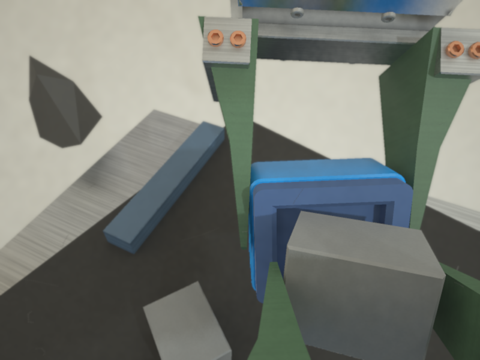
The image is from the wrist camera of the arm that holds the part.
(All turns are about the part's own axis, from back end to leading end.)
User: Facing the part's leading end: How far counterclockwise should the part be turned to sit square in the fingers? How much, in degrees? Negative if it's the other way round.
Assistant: -6

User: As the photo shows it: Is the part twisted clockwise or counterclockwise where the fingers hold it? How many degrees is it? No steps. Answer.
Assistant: clockwise, 6°

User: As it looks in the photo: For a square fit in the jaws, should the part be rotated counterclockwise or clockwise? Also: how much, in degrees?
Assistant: counterclockwise, 6°
